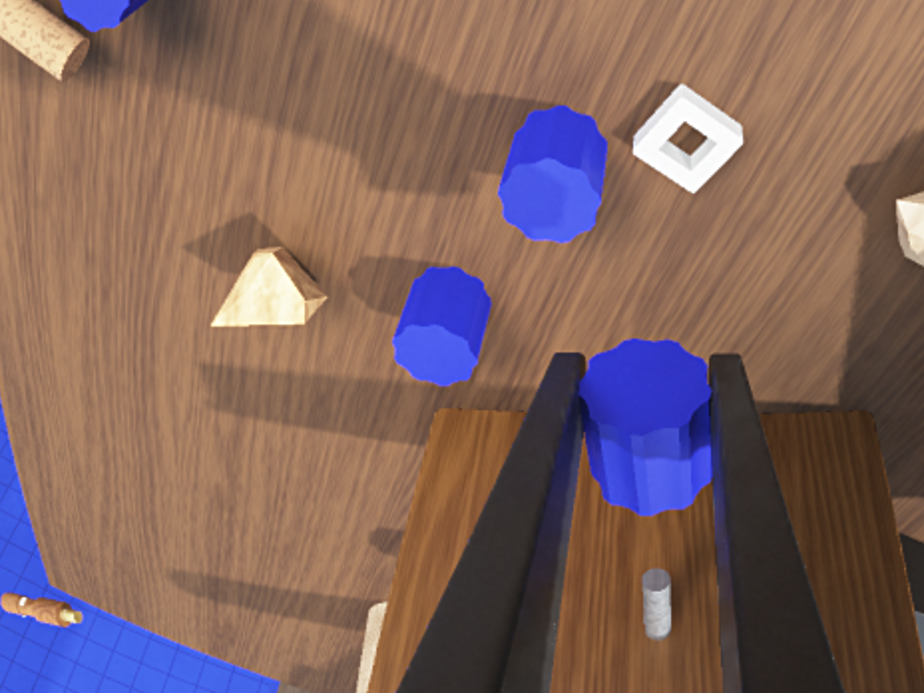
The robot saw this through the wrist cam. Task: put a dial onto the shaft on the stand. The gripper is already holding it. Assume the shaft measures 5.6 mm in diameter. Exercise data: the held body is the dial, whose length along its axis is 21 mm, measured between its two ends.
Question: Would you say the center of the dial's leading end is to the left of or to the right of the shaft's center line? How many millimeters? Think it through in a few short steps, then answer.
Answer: Leading end at [652, 467], shaft at [656, 579]
Gap along the axis ≈ 40.6 mm
Pushed straight on, it lands at [656, 585]
Its miss has a component of 0.2 px left
Scale that way ≈ 5.04 px/mm
Offset = 0.2 / 5.04 = 0.0 mm
Answer: 0.0 mm

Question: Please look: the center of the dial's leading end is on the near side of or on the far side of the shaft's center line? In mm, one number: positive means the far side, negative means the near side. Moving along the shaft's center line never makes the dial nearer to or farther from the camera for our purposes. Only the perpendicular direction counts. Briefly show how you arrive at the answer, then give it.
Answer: Leading end at [652, 467], shaft at [656, 579]
Gap along the axis ≈ 40.6 mm
Pushed straight on, it lands at [656, 585]
Its miss has a component of 6.1 px to the near side
Scale that way ≈ 4.17 px/mm
Offset = 6.1 / 4.17 = 1.5 mm
Answer: -1.5

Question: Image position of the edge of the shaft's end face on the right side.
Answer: [670, 579]

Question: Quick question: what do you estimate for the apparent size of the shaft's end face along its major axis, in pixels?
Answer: 28 px

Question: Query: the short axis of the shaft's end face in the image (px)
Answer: 23 px

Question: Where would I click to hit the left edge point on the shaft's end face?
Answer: [642, 580]

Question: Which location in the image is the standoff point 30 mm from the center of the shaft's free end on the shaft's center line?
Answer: [653, 496]

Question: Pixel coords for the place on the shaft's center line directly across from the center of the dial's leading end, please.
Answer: [652, 460]

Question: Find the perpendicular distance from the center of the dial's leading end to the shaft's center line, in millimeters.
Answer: 1.5 mm
